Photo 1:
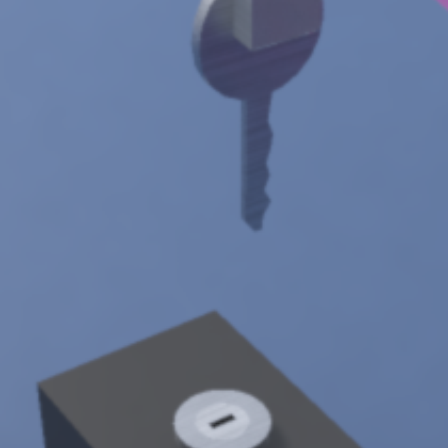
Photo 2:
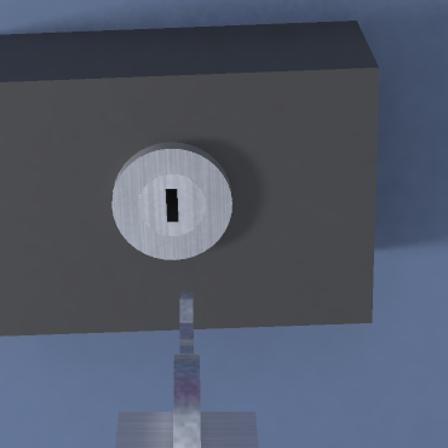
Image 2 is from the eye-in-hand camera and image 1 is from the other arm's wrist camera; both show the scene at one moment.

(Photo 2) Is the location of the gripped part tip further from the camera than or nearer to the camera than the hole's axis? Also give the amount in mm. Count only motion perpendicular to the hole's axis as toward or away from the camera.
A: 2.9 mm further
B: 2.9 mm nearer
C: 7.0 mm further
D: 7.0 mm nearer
D
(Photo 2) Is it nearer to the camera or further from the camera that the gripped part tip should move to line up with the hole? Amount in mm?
7.0 mm further
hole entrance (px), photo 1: (222, 421)
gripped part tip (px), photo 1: (256, 228)
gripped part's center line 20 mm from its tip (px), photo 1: (257, 143)
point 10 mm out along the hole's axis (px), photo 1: (222, 388)
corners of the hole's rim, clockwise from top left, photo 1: (207, 424), (231, 413), (237, 418), (212, 429)
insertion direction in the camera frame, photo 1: [0.02, 0.73, 0.68]
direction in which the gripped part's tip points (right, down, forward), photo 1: [0.02, 0.73, 0.68]
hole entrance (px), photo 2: (172, 205)
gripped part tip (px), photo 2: (186, 298)
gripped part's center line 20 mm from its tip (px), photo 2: (186, 367)
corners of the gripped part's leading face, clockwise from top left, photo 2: (180, 292), (192, 292), (192, 304), (180, 304)
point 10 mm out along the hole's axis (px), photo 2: (171, 227)
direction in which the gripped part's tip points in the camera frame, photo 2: [0.00, -0.44, 0.90]
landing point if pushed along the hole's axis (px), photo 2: (186, 169)
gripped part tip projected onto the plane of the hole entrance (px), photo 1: (254, 417)
